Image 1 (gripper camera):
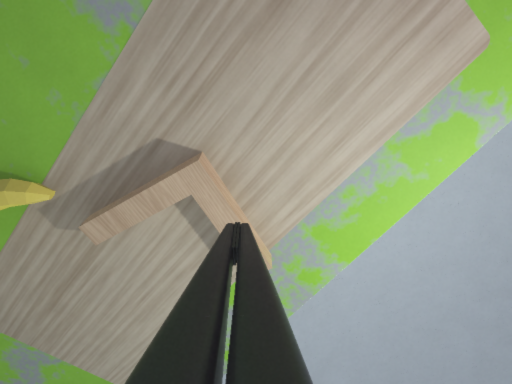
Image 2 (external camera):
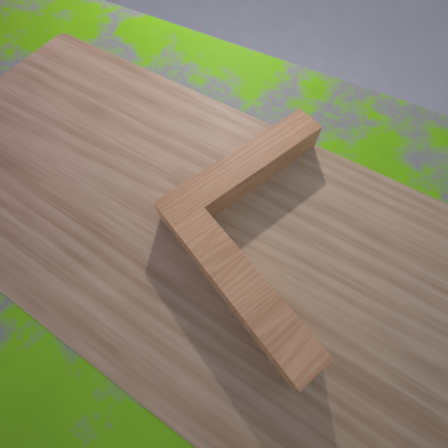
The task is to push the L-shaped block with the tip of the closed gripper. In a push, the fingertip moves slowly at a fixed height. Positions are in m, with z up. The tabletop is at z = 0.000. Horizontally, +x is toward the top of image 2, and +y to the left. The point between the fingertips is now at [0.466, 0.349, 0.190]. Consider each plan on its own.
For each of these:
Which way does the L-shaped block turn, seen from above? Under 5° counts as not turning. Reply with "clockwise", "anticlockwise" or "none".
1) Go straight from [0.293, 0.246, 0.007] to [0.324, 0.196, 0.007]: anticlockwise
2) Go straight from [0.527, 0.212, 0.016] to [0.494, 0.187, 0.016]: clockwise
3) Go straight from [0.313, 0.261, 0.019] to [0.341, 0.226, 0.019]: anticlockwise
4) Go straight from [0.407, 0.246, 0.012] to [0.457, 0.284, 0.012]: none
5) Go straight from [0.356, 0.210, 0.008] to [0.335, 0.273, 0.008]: clockwise
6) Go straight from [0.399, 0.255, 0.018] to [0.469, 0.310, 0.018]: clockwise
